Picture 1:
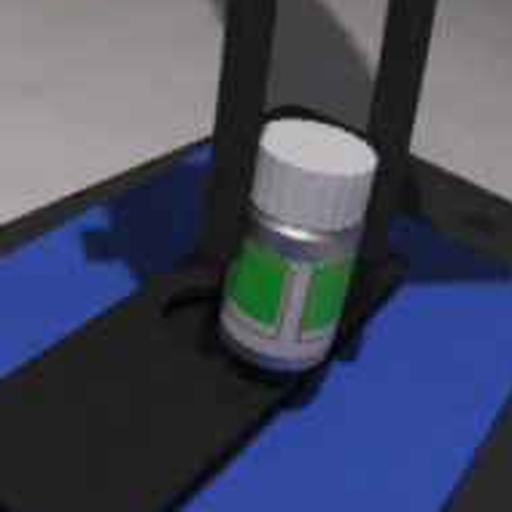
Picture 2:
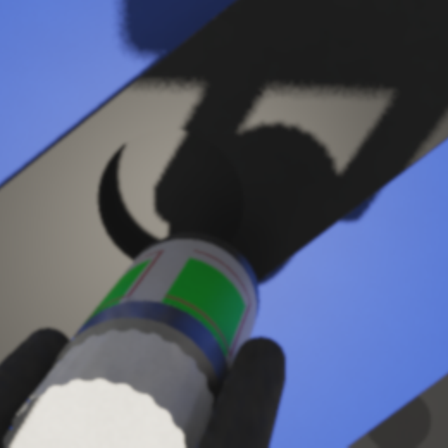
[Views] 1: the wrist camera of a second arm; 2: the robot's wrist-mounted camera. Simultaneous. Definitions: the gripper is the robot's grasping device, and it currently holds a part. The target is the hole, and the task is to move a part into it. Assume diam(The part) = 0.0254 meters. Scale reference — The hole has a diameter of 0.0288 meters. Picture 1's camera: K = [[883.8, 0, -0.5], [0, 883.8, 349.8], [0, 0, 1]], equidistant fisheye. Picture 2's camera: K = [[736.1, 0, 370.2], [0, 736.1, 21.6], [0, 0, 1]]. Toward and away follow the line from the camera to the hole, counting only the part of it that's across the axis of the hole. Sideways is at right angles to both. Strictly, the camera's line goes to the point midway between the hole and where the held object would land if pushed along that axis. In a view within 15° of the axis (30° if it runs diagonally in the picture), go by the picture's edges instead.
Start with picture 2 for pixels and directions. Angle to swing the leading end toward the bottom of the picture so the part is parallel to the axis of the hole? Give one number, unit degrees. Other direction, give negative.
0
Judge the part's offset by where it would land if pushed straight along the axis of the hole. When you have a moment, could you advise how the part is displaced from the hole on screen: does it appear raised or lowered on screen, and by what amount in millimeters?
Lowered, 15.8 mm
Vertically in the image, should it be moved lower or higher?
Higher
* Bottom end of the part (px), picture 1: [272, 340]
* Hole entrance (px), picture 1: [221, 320]
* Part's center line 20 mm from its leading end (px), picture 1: [291, 265]
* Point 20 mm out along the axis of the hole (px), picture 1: [235, 249]
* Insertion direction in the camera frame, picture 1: [-0.02, 0.78, 0.63]
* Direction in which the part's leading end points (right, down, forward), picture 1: [-0.01, 0.78, 0.63]
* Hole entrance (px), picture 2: [170, 201]
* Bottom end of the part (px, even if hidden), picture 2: [194, 293]
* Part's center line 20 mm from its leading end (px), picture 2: [162, 350]
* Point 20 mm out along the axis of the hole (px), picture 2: [136, 241]
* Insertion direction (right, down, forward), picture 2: [0.01, -0.09, 1.00]
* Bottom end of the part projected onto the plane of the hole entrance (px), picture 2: [202, 279]
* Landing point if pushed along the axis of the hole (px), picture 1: [267, 361]
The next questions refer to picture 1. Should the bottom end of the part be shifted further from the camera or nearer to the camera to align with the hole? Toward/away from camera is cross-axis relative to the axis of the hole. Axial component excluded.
Further
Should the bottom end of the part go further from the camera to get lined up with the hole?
Yes
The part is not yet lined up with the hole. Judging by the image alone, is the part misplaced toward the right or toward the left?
Toward the right
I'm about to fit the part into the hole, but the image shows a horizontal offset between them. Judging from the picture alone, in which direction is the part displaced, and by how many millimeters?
Right, 12.7 mm.
